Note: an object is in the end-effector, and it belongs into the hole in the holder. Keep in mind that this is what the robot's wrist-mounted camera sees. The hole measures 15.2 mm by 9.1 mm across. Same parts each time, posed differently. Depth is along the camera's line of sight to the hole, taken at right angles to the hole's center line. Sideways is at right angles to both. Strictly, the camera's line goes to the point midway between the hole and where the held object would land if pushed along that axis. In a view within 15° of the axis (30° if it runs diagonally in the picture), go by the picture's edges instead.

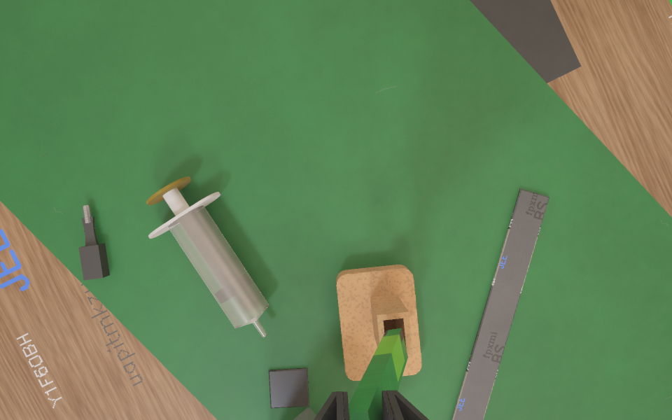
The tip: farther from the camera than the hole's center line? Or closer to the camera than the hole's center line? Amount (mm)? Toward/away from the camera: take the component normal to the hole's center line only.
Farther, 3.2 mm
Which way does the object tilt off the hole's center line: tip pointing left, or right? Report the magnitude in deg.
Right, 14°
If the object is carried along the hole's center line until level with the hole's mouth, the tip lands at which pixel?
(396, 342)
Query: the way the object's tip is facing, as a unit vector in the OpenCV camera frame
[0.24, -0.06, 0.97]
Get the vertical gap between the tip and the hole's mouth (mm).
1.5 mm

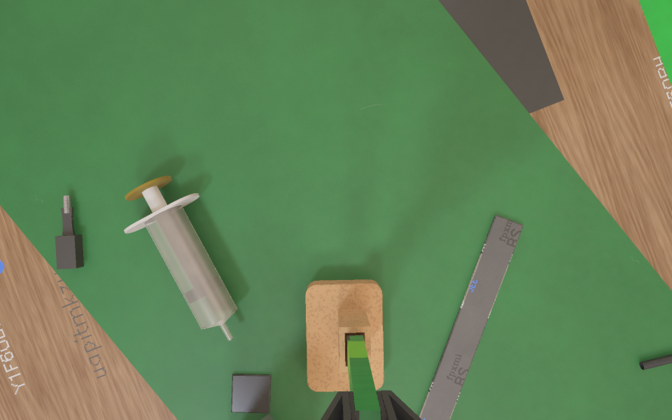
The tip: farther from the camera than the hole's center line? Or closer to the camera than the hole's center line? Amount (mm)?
0.0 mm
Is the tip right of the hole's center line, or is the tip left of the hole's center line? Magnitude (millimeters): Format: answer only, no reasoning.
0.0 mm
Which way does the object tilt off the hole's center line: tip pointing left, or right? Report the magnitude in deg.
0°
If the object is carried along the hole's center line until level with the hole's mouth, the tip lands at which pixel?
(355, 349)
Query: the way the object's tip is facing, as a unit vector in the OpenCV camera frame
[-0.01, -0.01, 1.00]
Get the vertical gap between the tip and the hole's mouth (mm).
1.3 mm

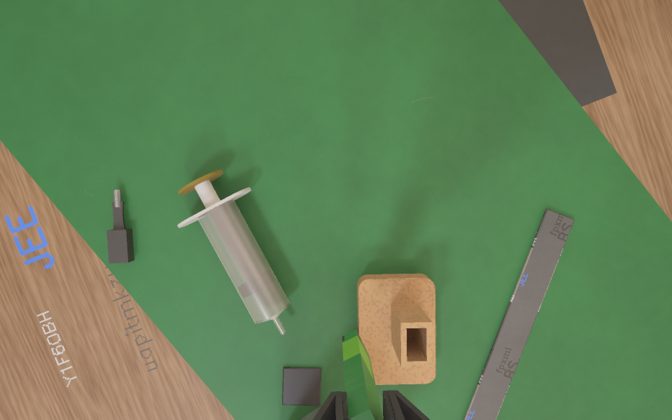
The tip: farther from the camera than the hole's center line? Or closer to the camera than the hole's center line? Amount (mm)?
Closer, 9.2 mm
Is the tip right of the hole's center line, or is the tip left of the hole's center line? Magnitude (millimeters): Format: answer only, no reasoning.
Left, 26.2 mm
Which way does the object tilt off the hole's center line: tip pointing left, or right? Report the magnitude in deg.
0°
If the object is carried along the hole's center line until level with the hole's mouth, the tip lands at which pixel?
(355, 344)
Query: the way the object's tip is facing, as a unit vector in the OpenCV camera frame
[-0.01, -0.04, 1.00]
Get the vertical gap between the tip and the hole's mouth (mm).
1.8 mm

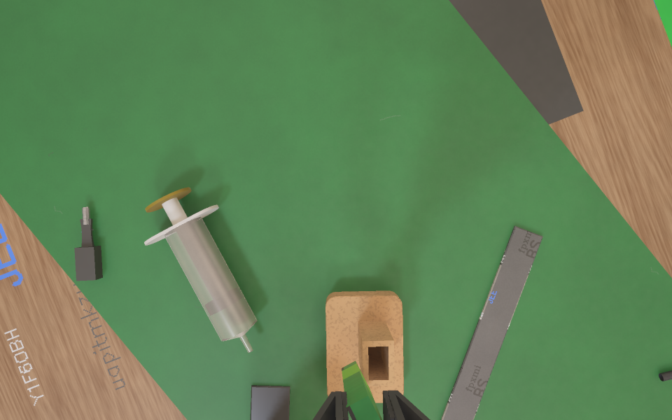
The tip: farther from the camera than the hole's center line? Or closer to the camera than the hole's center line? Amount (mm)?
Farther, 3.8 mm
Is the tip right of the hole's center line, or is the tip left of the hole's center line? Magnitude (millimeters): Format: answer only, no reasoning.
Left, 11.5 mm
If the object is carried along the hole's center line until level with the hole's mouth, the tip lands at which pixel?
(355, 376)
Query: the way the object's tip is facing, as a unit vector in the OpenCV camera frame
[-0.01, 0.17, 0.99]
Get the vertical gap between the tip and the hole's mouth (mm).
1.5 mm

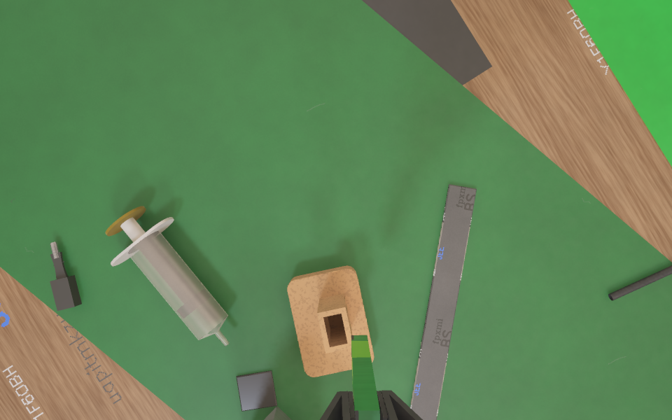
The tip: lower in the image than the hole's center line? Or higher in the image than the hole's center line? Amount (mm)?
Lower, 3.4 mm
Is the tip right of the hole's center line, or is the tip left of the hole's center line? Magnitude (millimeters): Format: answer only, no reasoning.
Right, 10.7 mm
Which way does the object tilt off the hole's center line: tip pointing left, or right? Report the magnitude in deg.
Right, 1°
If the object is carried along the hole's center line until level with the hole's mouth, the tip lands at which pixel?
(357, 337)
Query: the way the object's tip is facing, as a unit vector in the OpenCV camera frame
[0.01, -0.01, 1.00]
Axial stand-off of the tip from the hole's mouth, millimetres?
Unclear from nearly end-on: about 9 to 36 mm. A side view would settle it.

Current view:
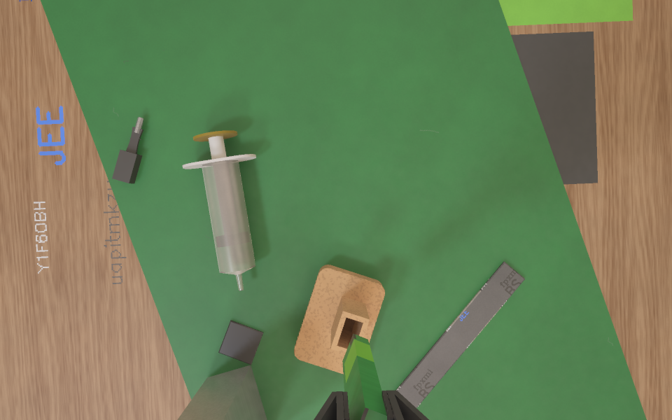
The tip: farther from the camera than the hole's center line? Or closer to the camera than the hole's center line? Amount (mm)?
Closer, 0.6 mm
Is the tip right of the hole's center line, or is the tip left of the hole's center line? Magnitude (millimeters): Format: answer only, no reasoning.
Right, 1.5 mm
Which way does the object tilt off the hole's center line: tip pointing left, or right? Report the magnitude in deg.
0°
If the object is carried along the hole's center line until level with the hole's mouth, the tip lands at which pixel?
(352, 332)
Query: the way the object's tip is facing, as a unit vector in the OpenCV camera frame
[-0.01, -0.01, 1.00]
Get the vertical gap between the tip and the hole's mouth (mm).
29.9 mm

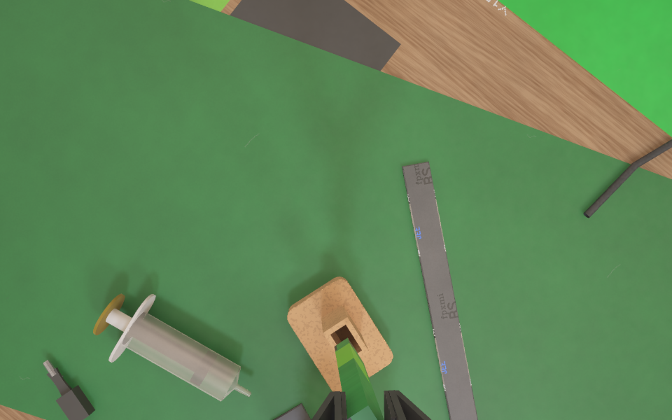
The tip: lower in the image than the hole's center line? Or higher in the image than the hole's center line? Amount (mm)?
Lower, 0.1 mm
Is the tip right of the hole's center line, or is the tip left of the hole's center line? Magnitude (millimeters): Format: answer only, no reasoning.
Left, 0.4 mm
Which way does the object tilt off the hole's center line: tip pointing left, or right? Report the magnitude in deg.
0°
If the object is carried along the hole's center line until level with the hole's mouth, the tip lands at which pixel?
(345, 342)
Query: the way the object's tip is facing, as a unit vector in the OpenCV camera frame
[-0.05, 0.02, 1.00]
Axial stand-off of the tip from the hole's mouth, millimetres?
Unclear from nearly end-on: about 9 to 37 mm. A side view would settle it.

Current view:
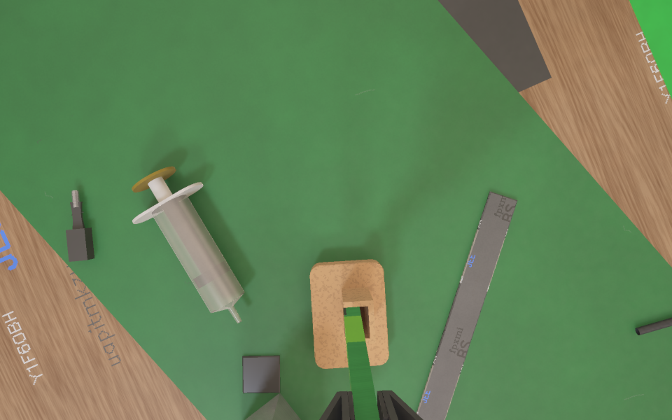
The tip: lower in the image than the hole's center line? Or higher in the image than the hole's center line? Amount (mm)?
Higher, 3.7 mm
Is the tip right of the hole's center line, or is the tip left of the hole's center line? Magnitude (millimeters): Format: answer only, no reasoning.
Left, 3.9 mm
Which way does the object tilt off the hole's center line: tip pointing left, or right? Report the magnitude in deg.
Left, 1°
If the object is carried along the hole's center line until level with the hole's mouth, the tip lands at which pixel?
(351, 314)
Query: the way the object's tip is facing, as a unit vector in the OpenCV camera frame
[-0.03, -0.21, 0.98]
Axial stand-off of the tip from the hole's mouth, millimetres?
Unclear from nearly end-on: about 0 to 26 mm. A side view would settle it.
